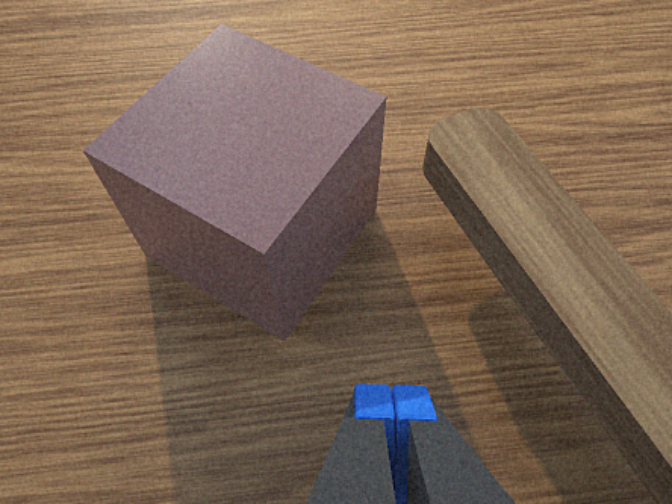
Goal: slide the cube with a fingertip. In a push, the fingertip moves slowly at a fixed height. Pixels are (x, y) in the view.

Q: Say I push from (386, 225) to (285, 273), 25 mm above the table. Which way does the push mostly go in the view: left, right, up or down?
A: left

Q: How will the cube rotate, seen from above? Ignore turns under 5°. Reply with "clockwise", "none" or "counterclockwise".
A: clockwise
